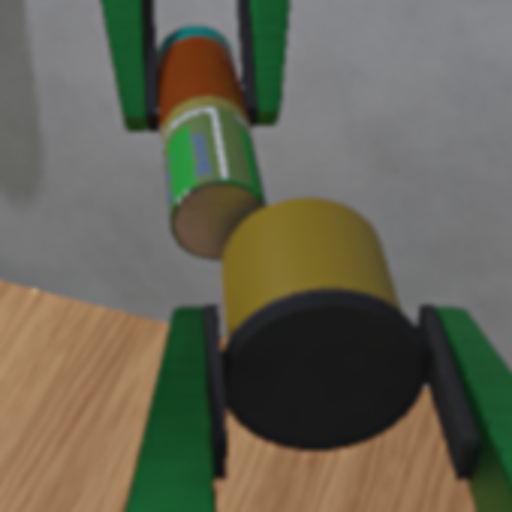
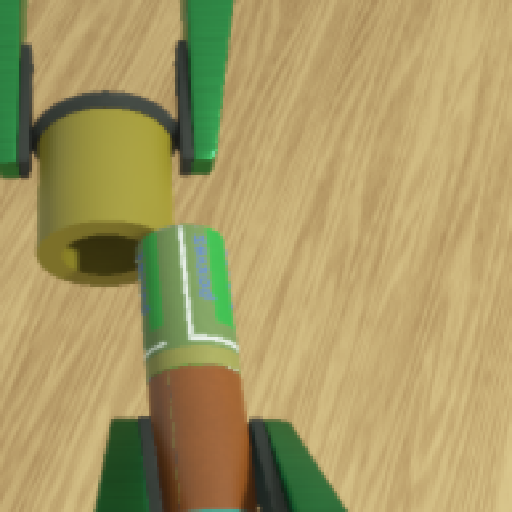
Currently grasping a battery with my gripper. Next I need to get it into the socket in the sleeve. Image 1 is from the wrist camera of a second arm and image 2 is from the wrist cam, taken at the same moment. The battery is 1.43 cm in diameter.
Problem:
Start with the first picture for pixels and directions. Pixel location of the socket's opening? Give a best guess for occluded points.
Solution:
(302, 266)
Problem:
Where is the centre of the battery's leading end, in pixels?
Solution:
(219, 222)
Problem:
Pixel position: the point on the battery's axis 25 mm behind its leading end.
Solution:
(205, 132)
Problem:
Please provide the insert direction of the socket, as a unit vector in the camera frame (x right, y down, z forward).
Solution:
[0.00, 0.55, -0.84]
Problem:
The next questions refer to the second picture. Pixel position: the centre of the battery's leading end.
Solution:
(180, 246)
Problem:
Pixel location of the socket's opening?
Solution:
(105, 255)
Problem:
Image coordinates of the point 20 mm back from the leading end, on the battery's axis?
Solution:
(191, 359)
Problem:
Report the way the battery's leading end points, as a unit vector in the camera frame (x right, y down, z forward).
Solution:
[-0.03, -0.90, 0.44]
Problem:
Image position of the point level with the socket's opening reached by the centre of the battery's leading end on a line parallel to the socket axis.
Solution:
(180, 236)
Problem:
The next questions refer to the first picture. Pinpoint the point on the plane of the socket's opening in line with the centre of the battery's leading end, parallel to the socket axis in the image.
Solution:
(220, 229)
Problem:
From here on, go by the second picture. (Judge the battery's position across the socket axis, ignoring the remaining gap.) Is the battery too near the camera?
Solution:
Yes
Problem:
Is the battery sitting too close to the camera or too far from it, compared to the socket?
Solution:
Too close
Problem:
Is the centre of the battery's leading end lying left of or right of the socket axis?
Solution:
Right
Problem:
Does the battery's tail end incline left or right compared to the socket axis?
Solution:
Right
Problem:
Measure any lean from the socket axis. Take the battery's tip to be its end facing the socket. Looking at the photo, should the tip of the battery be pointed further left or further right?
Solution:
It should be pointed further right.
